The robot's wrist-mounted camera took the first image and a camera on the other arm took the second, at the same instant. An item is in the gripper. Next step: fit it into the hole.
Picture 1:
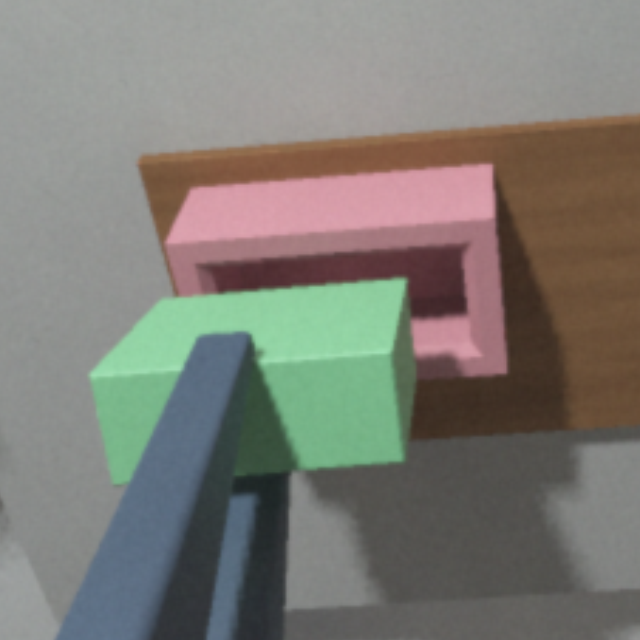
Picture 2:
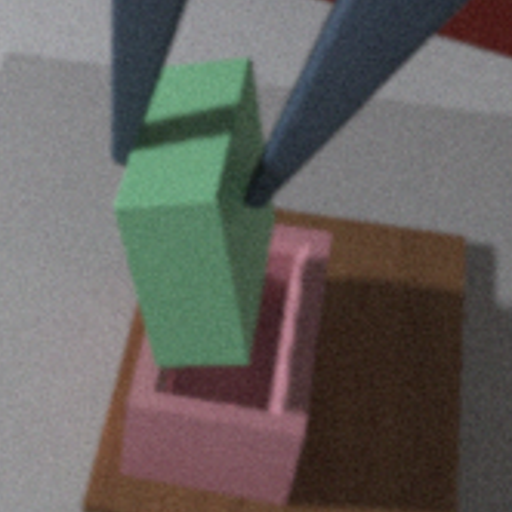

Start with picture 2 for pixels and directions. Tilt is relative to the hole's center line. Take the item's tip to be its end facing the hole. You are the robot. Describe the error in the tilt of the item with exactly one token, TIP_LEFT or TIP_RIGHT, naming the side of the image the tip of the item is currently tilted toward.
TIP_RIGHT
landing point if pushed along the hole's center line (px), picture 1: (300, 296)
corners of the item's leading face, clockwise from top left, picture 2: (192, 224), (275, 219), (248, 366), (155, 367)
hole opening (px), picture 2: (235, 313)
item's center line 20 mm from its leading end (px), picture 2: (201, 206)
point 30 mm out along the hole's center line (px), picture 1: (324, 413)
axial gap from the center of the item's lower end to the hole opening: 12.5 mm
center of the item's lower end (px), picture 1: (290, 335)

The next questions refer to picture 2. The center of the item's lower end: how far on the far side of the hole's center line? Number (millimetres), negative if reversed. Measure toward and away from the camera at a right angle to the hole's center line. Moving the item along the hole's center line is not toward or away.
-7.1
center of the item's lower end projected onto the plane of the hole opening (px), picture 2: (211, 335)
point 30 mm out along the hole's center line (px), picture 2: (256, 197)
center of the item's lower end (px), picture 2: (218, 290)

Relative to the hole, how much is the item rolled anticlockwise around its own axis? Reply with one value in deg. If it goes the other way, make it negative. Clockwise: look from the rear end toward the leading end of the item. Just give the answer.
0
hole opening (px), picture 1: (342, 311)

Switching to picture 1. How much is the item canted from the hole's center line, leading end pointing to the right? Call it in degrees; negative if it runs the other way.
4

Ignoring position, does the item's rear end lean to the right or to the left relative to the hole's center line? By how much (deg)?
4° left
